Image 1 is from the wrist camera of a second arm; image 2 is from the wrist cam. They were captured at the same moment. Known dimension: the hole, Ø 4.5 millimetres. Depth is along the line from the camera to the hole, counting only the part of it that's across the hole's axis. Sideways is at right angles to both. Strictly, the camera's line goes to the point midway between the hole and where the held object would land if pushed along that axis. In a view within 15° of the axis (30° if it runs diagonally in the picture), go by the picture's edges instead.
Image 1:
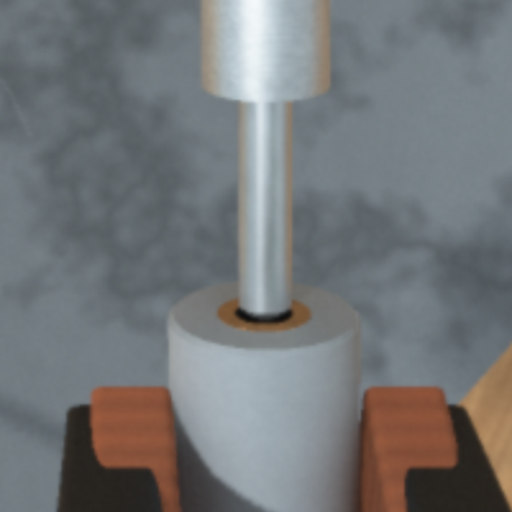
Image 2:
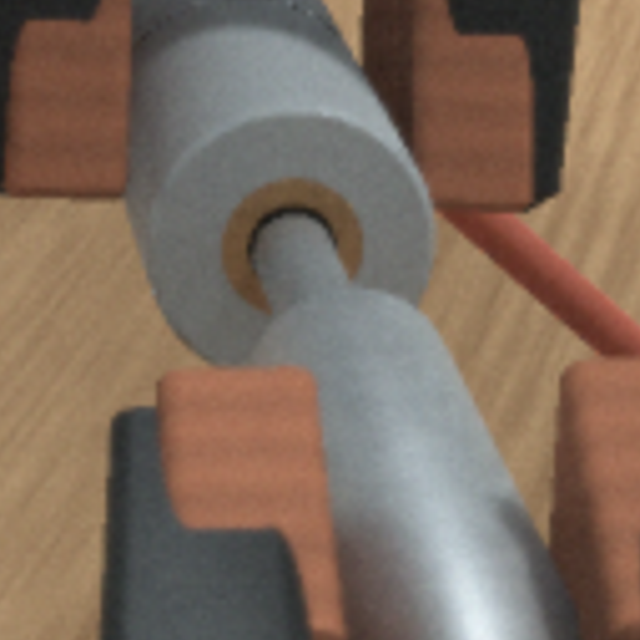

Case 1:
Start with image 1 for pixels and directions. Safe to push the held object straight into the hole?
Yes. It's lined up and straight, so guide it straight in.
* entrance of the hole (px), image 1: (263, 313)
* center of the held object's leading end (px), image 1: (264, 311)
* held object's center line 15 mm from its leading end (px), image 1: (265, 123)
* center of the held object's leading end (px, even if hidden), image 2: (291, 249)
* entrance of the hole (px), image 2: (292, 247)
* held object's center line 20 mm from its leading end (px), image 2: (356, 406)
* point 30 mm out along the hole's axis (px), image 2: (399, 495)
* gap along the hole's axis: 0 mm
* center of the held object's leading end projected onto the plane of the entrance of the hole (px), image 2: (290, 248)
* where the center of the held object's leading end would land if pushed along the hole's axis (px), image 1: (264, 313)
